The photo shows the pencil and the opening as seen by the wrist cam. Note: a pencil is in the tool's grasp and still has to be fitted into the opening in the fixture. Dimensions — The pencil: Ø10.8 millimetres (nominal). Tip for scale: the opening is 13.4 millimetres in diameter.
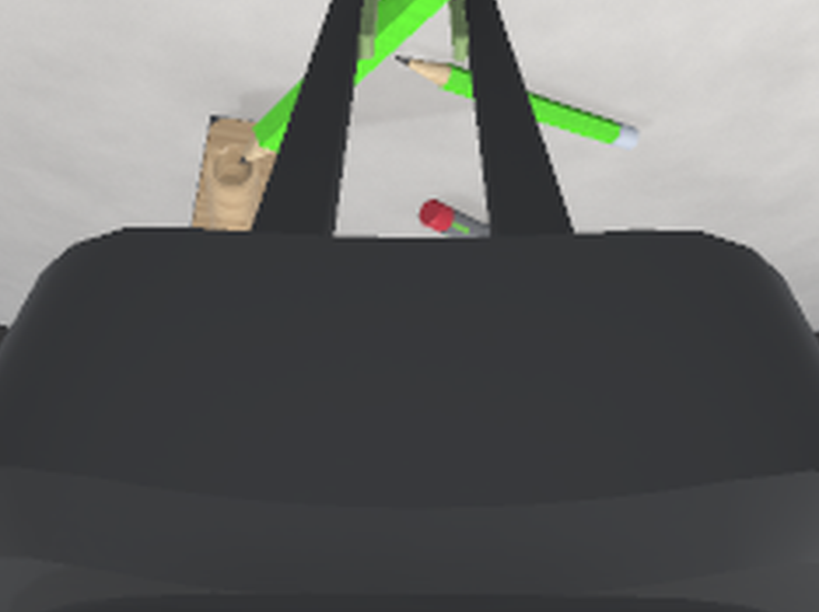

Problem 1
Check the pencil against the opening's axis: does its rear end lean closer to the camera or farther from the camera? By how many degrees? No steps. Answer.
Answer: 4 degrees closer
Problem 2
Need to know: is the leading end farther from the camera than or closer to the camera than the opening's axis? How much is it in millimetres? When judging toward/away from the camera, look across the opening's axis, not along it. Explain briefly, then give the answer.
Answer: Leading end at (241, 162), opening at (232, 166)
Gap along the axis ≈ 45.1 mm
Pushed straight in, it lands at (240, 221)
Its miss has a component of 54.5 px closer to the camera
Scale that way ≈ 2.69 px/mm
Offset = 54.5 / 2.69 = 20.3 mm
Answer: 20.3 mm closer
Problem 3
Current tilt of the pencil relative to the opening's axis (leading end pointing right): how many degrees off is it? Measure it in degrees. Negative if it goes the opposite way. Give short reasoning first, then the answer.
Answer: Leading end at (241, 162)
50 mm back along its center line: (319, 88)
If it were straight, that would be at (244, 67)
The difference has a component of 76.5 px right
At about 4.31 px/mm, that's 76.5 / 4.31 = 17.7 mm
Its rear end leans asin(17.7 / 50) = 21° that way, so its leading end points left
Answer: -21
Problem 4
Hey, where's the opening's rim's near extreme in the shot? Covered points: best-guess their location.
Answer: (232, 184)
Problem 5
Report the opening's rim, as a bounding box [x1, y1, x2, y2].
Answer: [212, 149, 252, 184]
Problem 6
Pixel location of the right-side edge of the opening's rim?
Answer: (252, 167)
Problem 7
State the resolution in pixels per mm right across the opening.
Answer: 3.0
